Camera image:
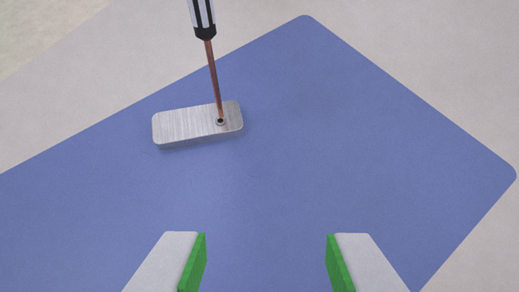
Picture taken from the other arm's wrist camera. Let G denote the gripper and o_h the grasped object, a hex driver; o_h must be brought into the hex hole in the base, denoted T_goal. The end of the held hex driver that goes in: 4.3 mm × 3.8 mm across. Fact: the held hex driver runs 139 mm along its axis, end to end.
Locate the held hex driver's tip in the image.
[221, 116]
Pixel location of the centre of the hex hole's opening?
[220, 120]
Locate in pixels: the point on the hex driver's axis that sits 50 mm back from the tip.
[211, 62]
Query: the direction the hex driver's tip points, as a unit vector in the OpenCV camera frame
[0.02, 0.61, 0.79]
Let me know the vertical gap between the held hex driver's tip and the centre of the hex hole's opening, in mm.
3.2 mm
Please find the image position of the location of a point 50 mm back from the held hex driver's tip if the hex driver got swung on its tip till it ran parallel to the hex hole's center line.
[212, 70]
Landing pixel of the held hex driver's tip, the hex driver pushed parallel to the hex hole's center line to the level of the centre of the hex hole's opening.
[221, 118]
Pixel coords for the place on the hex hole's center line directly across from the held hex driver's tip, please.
[219, 118]
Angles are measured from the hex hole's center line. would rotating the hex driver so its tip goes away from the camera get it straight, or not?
yes
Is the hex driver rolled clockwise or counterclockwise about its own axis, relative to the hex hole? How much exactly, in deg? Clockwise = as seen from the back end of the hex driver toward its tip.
Hard to tell from this view: probably between 36 degrees clockwise and 16 degrees counterclockwise. I'd look again from closer, or from another side.
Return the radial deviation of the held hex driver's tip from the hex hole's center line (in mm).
2.0 mm
